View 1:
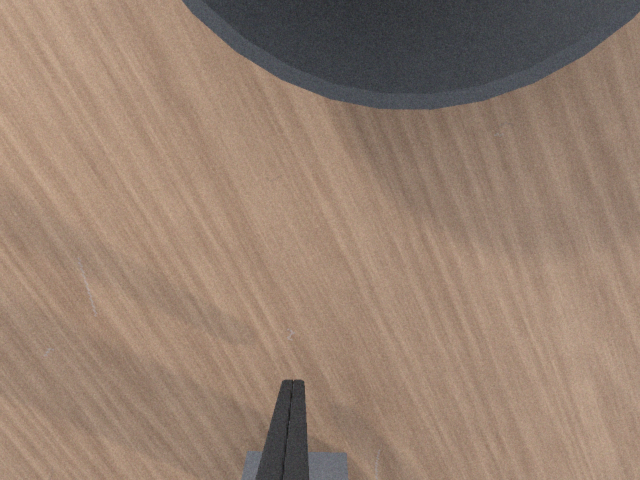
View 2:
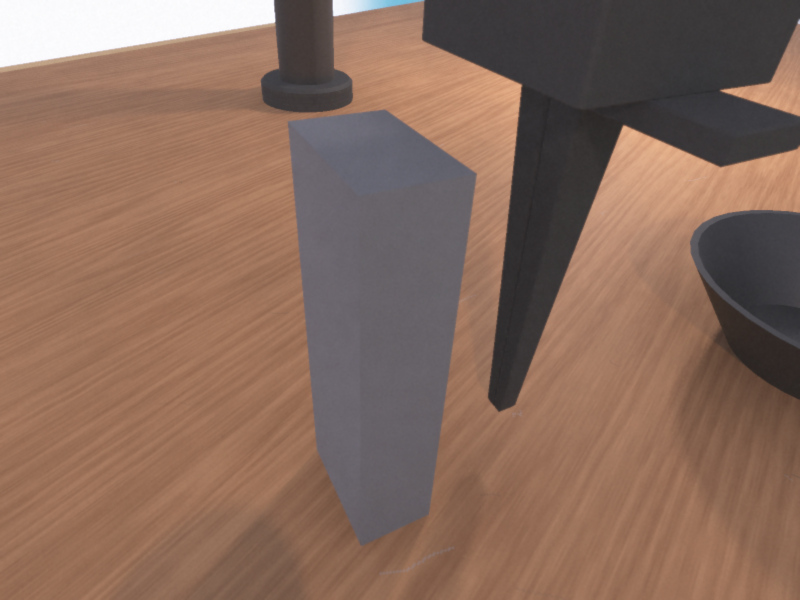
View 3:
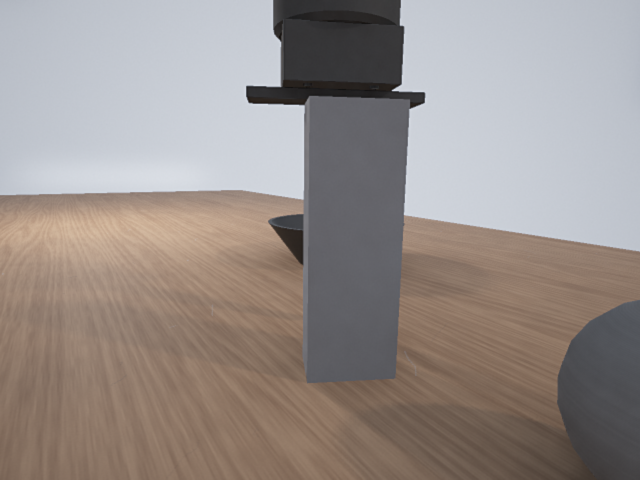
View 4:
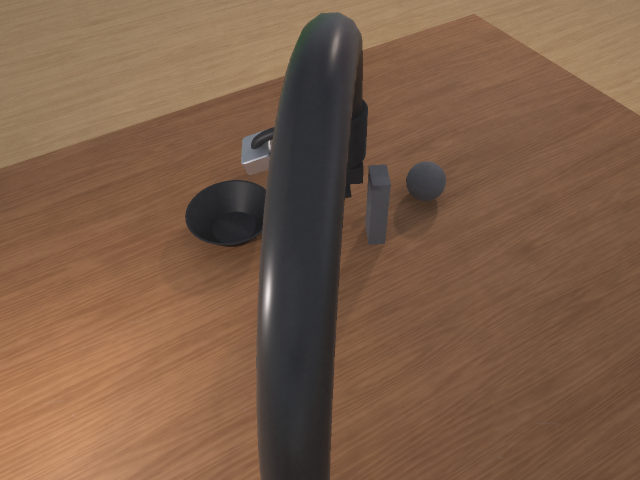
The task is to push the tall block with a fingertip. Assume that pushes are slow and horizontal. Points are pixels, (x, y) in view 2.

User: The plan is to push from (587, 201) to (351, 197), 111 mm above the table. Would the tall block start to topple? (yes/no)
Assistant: yes
